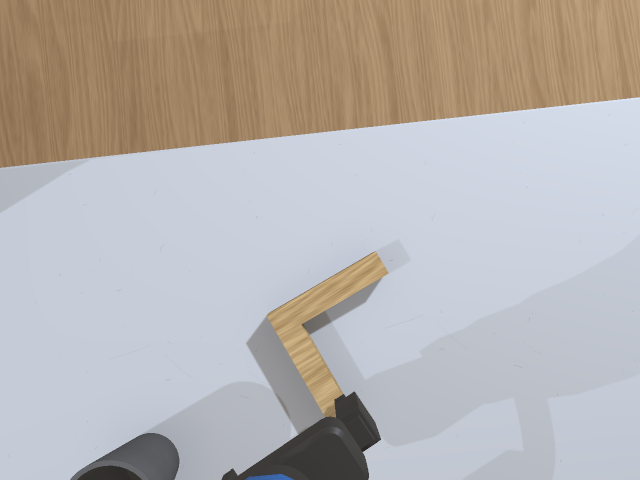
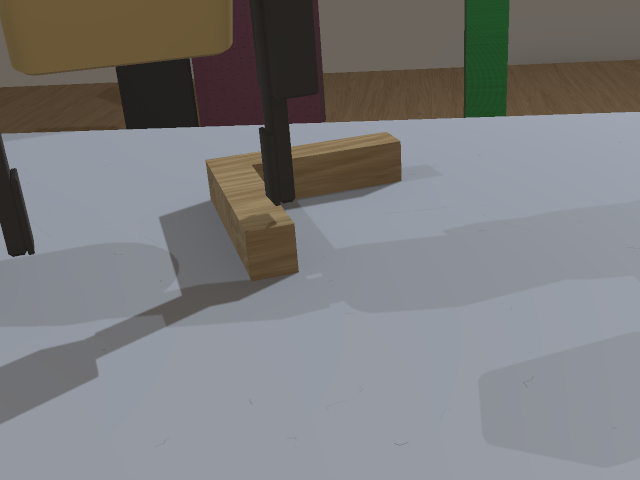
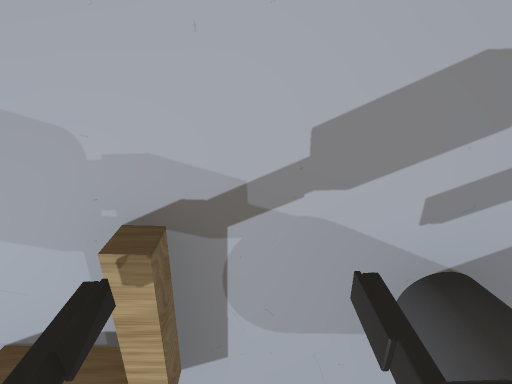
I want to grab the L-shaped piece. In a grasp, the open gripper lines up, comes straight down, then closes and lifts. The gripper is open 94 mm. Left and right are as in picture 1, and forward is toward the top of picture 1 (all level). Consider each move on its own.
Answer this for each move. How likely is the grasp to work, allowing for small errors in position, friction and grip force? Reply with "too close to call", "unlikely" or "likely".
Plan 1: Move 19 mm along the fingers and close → unlikely
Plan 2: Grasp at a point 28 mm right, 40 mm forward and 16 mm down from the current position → likely
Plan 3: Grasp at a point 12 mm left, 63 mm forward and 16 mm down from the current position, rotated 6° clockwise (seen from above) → likely
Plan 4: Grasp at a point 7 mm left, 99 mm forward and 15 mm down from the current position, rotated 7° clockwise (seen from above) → unlikely
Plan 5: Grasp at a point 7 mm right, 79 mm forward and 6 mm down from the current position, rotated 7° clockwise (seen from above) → too close to call
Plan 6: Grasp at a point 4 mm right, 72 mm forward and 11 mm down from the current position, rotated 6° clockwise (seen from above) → likely
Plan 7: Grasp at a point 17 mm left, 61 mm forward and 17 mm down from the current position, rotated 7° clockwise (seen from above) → likely
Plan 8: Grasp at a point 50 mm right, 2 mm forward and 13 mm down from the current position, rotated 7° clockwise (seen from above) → unlikely
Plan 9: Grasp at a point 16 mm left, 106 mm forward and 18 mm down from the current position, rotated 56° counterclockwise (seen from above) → unlikely
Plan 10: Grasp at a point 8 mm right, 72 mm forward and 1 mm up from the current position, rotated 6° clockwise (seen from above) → unlikely
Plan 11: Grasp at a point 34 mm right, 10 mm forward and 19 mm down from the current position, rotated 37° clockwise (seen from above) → unlikely
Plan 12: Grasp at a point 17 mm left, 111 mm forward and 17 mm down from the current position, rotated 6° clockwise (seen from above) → unlikely
